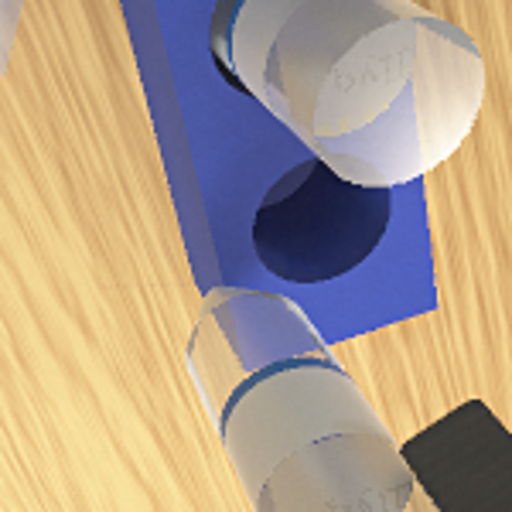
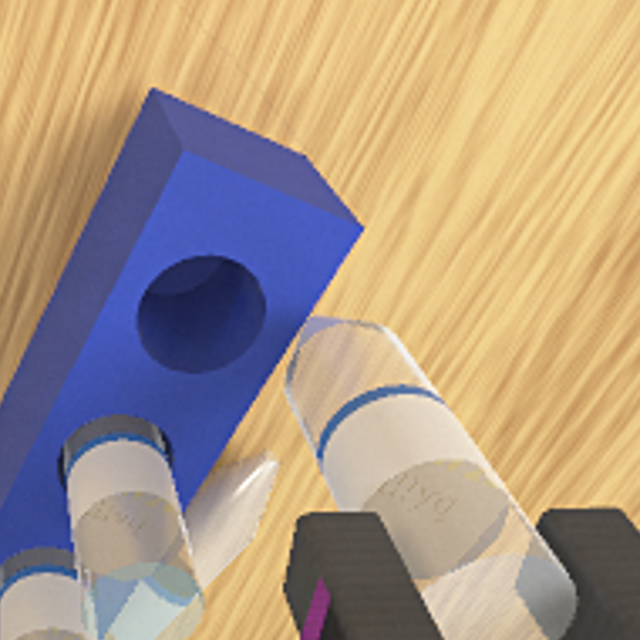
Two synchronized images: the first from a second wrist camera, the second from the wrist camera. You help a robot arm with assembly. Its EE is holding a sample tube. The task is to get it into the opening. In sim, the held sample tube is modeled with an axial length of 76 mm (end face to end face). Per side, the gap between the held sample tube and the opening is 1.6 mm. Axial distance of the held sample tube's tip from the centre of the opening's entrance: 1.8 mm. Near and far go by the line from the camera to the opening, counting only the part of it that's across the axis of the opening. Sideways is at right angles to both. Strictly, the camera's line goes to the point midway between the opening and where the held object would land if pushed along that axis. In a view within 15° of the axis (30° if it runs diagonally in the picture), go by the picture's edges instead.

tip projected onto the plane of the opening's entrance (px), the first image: [216, 294]
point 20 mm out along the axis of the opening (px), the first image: [366, 272]
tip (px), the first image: [218, 298]
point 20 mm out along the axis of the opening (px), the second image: [222, 370]
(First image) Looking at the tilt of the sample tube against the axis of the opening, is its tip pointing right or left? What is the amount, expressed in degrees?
0°
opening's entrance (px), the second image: [200, 316]
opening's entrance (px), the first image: [321, 221]
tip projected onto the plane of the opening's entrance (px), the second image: [314, 322]
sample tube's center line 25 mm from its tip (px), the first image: [261, 371]
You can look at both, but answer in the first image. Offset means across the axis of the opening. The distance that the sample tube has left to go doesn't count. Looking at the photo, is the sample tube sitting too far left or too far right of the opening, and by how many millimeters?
Too far left, 20.3 mm
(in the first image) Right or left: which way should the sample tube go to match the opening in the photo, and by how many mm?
Right, 20.3 mm
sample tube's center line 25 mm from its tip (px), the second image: [358, 399]
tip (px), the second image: [316, 327]
